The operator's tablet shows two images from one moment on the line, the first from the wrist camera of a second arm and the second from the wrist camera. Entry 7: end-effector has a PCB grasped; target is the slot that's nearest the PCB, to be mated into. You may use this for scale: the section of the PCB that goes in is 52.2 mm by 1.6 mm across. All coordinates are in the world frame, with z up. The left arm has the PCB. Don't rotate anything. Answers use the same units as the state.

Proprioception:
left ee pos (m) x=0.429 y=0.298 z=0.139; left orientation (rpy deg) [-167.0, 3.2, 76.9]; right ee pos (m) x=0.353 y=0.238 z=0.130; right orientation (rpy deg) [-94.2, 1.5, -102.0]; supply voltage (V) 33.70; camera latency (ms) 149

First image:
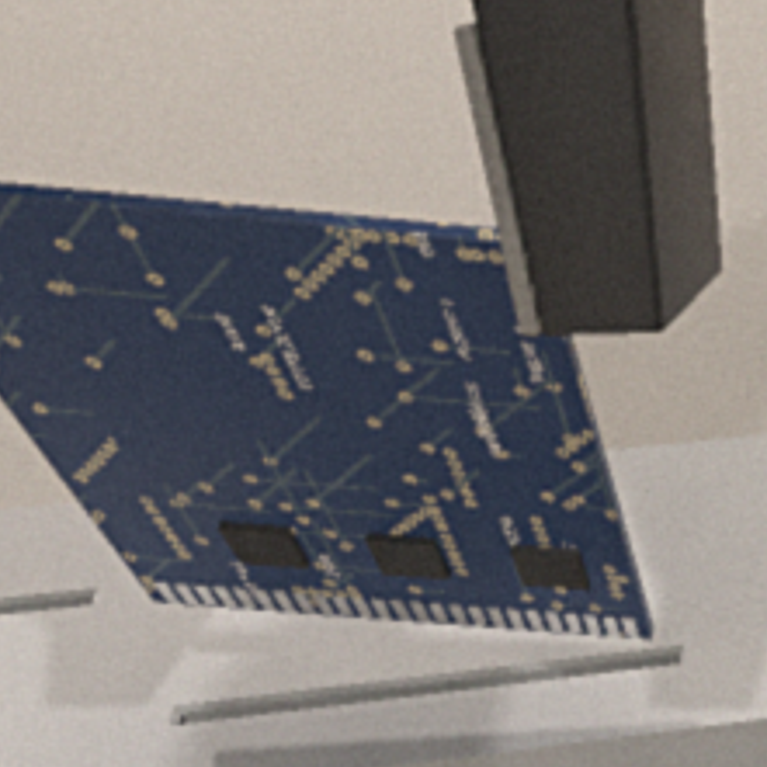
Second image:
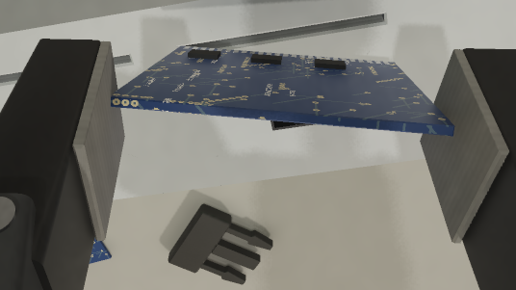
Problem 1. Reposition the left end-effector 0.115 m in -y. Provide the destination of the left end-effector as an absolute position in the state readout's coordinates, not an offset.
x=0.429 y=0.183 z=0.139

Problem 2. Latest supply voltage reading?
33.70 V
